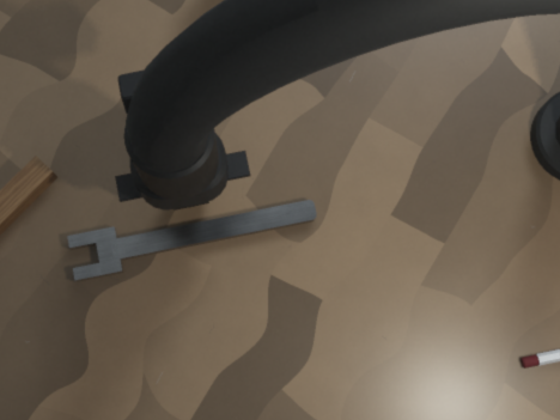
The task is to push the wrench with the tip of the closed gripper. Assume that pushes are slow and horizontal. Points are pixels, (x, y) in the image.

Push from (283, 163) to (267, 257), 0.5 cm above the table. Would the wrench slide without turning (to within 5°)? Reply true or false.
false
